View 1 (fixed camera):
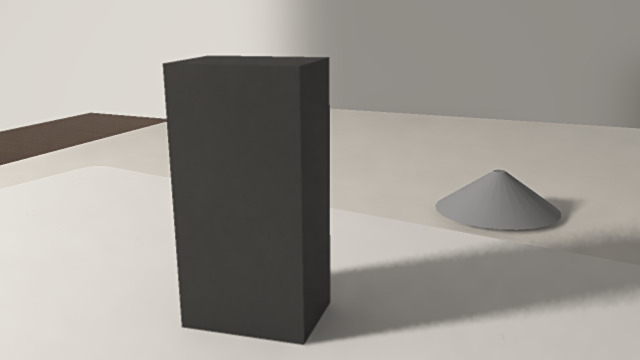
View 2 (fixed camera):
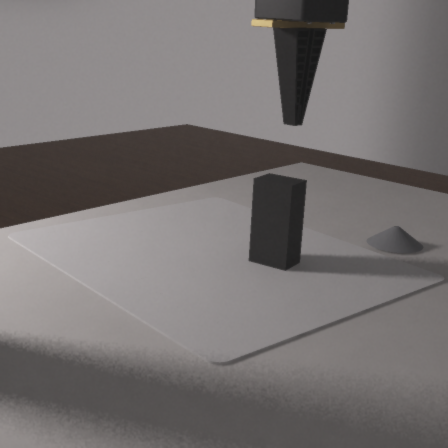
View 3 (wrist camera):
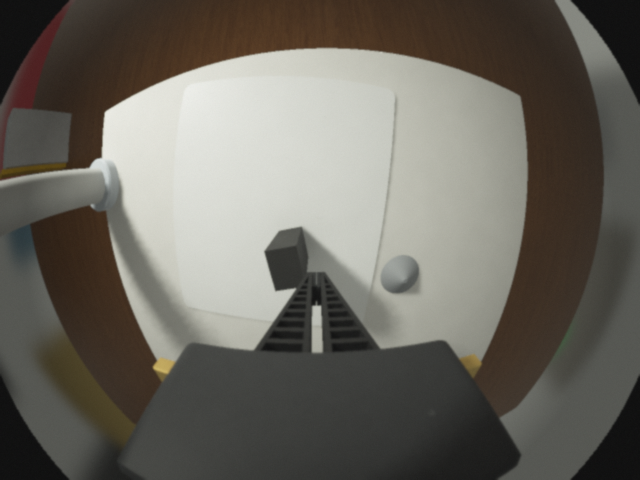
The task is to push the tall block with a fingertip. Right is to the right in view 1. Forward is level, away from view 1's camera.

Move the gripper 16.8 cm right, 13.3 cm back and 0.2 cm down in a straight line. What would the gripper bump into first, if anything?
Nothing
